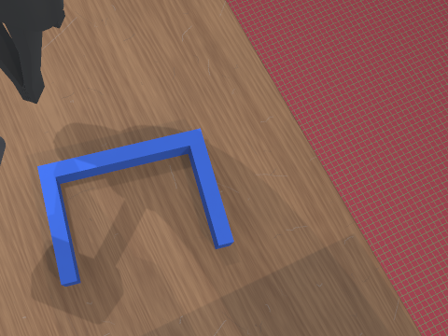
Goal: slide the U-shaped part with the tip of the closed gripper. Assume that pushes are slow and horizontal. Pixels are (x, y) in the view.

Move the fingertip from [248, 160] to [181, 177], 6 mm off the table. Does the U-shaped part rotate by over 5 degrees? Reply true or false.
false
